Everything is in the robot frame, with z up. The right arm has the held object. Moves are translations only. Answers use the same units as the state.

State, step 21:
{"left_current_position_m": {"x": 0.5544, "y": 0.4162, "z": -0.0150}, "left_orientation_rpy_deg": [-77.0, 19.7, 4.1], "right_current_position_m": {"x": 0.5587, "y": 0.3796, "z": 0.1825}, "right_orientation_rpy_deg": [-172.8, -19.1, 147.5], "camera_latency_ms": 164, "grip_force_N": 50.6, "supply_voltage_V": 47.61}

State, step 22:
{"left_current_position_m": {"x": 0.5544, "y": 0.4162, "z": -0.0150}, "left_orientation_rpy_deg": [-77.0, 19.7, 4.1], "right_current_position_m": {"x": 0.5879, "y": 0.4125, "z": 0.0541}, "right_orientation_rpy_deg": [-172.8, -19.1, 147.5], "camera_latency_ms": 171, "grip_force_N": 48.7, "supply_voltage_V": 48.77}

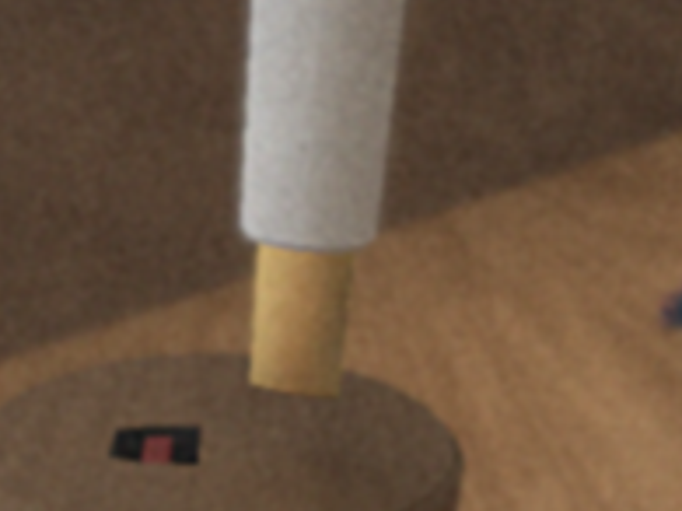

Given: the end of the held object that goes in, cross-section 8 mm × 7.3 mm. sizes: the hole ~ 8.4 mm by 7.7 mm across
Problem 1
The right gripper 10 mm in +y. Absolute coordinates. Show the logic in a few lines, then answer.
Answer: Now at {"x": 0.5879, "y": 0.4125, "z": 0.0541}
Move by {"x": 0.0000, "y": 0.0100, "z": 0.0000}
x: 0.5879 + 0.0000 = 0.5879
y: 0.4125 + 0.0100 = 0.4225
z: 0.0541 + 0.0000 = 0.0541
=> {"x": 0.5879, "y": 0.4225, "z": 0.0541}
